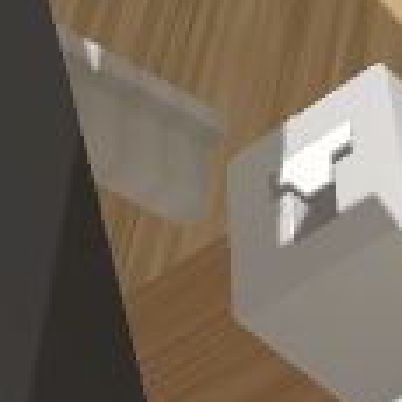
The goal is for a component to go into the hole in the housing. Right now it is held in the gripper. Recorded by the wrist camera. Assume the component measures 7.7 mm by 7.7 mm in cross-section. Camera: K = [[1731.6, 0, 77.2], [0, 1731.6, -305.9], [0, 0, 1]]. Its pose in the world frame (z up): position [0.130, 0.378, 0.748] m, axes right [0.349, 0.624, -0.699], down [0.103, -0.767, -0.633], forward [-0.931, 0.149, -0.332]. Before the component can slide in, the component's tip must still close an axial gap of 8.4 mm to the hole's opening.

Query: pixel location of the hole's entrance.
(311, 188)
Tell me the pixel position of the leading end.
(202, 179)
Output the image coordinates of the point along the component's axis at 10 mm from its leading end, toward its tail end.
(106, 130)
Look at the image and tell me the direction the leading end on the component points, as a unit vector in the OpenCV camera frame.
[0.78, 0.50, 0.39]
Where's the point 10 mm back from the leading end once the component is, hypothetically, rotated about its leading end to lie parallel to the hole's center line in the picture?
(116, 111)
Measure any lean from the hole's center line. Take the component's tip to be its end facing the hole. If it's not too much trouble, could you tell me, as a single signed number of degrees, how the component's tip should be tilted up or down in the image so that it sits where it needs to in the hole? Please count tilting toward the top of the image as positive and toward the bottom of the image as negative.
-9°
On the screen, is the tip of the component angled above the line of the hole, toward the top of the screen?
Yes
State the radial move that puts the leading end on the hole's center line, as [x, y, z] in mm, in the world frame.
[0.5, 5.0, 0.0]
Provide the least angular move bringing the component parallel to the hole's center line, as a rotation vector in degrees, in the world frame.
[-9, -2, 0]
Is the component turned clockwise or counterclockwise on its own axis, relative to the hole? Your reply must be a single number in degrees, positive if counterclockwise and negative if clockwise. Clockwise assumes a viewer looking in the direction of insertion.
-2
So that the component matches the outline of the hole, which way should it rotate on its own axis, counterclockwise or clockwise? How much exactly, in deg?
Counterclockwise, 2°
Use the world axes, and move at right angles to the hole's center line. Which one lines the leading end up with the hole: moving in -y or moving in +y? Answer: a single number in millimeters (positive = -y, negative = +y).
-5
